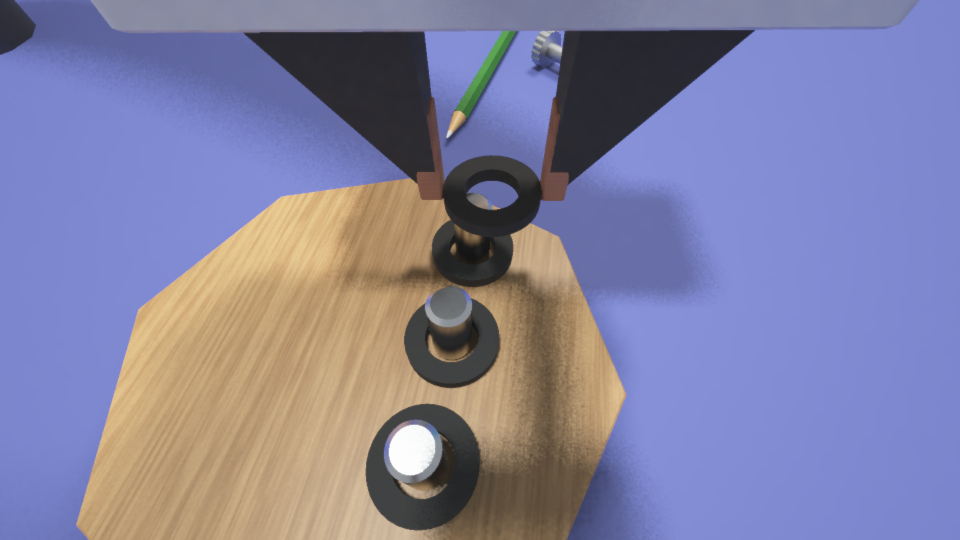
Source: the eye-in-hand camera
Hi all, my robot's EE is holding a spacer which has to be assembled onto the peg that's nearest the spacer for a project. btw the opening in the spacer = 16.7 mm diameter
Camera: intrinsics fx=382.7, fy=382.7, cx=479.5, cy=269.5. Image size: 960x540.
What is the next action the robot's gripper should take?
Move the spacer 5.9 mm to the left. Then guide it straight on.
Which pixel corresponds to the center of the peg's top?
[472, 203]
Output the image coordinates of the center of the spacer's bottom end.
[491, 199]
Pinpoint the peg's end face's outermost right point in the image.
[488, 204]
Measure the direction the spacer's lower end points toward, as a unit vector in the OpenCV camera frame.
[0.02, 0.55, 0.84]
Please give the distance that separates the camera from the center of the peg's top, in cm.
12.2 cm
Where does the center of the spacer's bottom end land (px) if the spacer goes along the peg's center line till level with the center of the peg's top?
[491, 204]
